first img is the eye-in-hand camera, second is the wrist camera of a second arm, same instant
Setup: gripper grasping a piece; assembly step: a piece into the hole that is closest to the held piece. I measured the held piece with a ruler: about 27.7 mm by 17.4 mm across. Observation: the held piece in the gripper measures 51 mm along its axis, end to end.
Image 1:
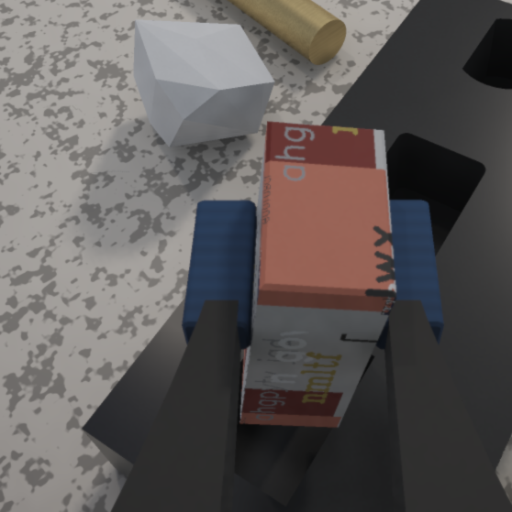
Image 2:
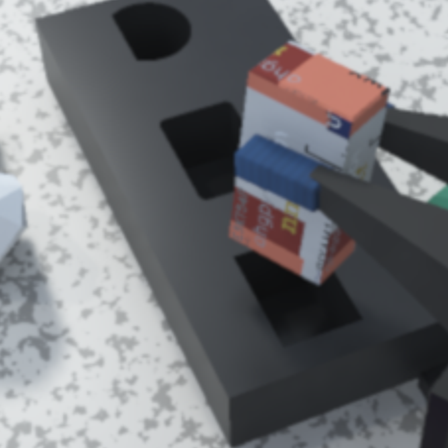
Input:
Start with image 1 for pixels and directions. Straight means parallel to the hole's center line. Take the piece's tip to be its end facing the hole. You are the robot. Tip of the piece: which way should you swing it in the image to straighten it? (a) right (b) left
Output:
a

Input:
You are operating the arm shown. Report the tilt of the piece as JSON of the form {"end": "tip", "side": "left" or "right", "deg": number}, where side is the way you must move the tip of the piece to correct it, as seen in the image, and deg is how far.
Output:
{"end": "tip", "side": "right", "deg": 10}

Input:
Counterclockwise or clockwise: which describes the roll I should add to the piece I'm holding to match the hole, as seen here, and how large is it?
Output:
Clockwise, 32°.

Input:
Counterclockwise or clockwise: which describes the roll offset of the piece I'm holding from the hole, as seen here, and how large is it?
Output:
Counterclockwise, 32°.

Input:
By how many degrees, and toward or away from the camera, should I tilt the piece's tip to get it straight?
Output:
3 degrees, toward the camera.

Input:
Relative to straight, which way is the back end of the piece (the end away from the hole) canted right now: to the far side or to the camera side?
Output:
Camera side

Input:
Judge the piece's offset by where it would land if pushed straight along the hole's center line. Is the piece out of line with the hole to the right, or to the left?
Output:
right

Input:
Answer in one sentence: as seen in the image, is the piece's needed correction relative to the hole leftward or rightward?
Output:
Its needed correction is leftward.

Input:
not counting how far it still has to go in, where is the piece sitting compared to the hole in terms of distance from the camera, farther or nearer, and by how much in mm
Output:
farther, 3.1 mm

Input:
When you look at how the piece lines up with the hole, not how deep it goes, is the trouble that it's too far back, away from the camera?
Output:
Yes

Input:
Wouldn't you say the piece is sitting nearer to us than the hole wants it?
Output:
No
